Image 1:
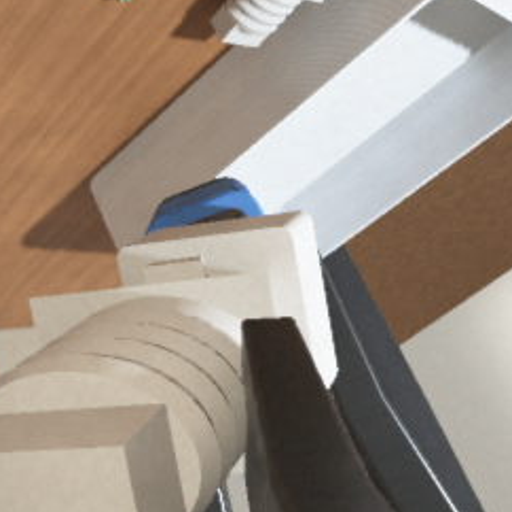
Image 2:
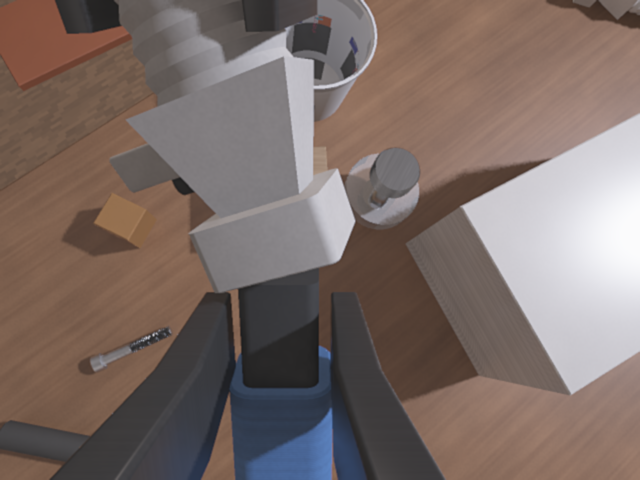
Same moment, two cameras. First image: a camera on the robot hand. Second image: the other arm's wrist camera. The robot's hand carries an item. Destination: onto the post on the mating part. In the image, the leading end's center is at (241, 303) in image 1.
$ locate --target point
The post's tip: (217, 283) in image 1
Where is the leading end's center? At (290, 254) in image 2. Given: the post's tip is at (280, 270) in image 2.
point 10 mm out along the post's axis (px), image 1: (218, 294)
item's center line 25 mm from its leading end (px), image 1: (184, 359)
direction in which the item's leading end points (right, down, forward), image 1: [0.33, -0.20, 0.92]
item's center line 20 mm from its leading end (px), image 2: (253, 157)
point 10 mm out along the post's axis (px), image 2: (279, 223)
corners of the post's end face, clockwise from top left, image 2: (247, 257), (319, 257), (318, 285), (235, 285)
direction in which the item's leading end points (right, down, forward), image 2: [0.33, 0.91, 0.26]
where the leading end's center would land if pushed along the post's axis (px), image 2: (290, 276)
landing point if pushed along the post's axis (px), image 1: (240, 298)
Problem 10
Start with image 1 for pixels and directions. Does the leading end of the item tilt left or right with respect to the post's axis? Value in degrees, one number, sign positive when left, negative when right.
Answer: -18
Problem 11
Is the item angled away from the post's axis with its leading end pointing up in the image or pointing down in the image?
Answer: up
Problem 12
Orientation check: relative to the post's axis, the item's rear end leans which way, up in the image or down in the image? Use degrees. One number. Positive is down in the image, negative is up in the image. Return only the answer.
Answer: +6
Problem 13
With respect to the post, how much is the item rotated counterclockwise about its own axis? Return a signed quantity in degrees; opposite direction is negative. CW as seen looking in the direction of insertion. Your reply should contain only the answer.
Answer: -11
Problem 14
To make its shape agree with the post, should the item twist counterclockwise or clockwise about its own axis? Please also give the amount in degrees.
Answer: 11 degrees counterclockwise
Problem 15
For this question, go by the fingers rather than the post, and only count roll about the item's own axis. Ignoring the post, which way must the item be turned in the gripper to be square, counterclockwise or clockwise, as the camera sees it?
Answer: It must be turned clockwise in the gripper.
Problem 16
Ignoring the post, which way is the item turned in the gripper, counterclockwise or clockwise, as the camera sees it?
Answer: It's turned counterclockwise in the gripper.
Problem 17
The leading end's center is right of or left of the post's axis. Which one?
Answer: right
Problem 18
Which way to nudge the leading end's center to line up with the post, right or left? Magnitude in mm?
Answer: 3.3 mm left
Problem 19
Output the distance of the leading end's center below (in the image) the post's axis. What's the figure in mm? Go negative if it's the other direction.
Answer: +2.2
